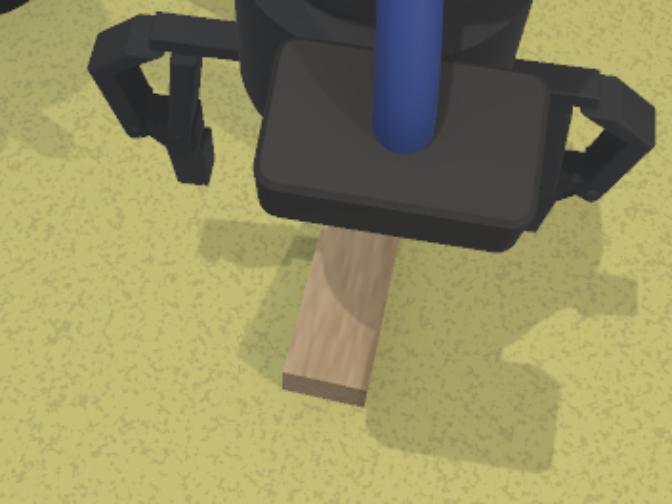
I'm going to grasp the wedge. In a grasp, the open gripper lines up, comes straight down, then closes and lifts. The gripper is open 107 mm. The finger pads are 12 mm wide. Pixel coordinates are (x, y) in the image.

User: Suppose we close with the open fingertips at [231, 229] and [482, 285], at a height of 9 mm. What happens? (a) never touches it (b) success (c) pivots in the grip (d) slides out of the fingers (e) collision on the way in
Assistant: b
